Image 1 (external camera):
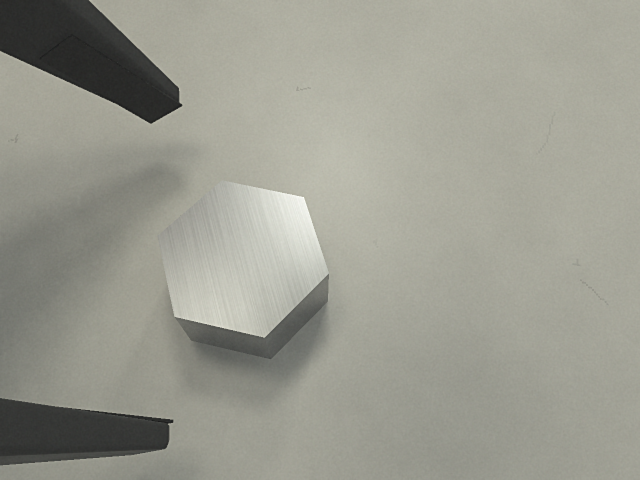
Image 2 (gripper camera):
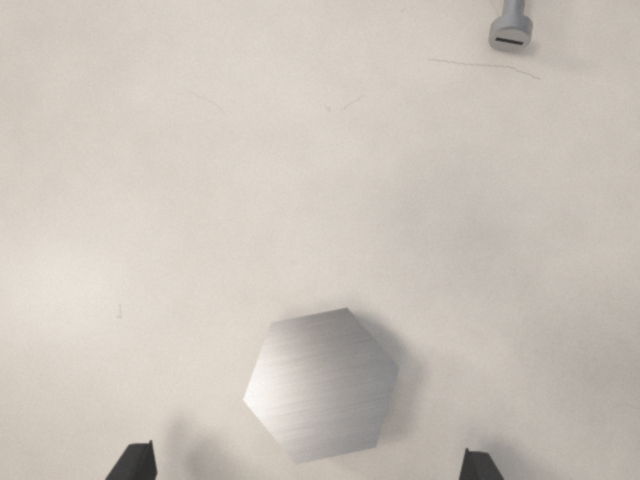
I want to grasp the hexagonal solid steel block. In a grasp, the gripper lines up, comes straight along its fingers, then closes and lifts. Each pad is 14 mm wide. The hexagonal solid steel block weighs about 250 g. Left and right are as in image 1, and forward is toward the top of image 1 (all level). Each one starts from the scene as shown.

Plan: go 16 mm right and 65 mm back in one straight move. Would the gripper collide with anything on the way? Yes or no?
Yes

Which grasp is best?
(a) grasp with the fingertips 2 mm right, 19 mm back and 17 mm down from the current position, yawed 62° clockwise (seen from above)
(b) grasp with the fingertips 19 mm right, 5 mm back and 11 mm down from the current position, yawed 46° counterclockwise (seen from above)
(b)

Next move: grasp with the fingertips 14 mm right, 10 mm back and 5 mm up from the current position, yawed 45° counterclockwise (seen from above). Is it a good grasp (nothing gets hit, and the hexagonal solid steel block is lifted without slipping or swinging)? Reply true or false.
false
